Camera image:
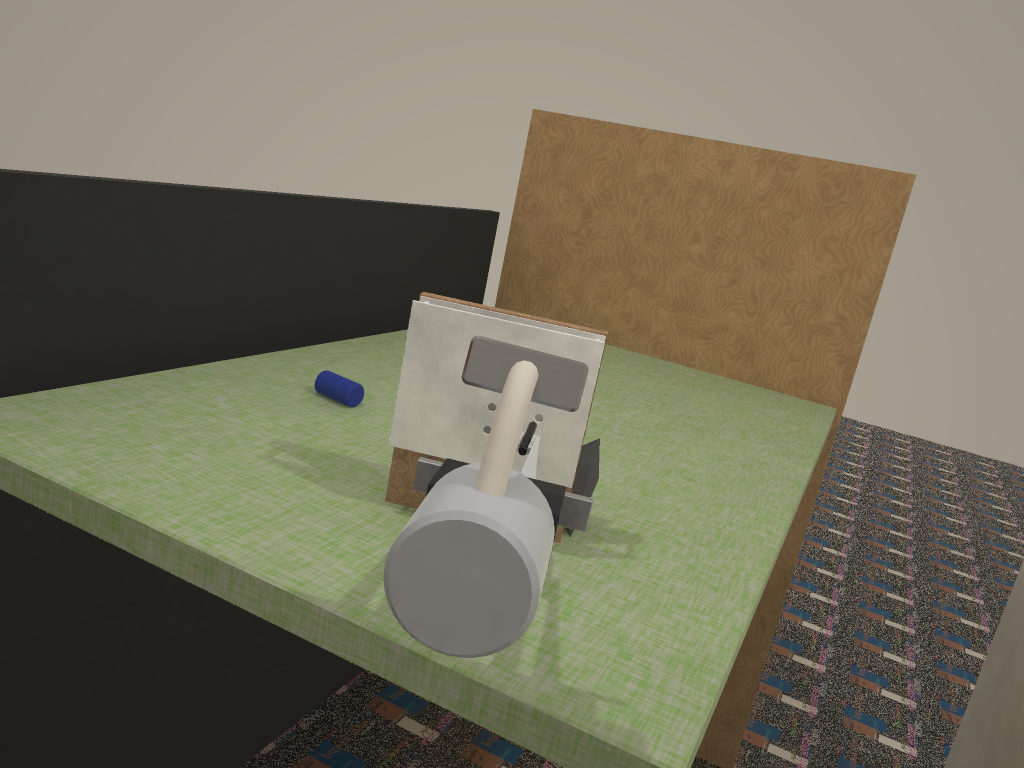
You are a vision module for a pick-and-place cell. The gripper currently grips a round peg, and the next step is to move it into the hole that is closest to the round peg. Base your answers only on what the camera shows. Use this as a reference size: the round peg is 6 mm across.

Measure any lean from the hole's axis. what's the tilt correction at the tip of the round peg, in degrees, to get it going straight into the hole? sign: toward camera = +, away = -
-2°
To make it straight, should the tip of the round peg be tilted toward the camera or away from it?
The tip should be tilted 2° away from the camera.
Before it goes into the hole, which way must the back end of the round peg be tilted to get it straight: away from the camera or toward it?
The back end must be tilted 2° toward the camera.
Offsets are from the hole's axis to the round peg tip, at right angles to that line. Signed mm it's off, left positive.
2.3 mm
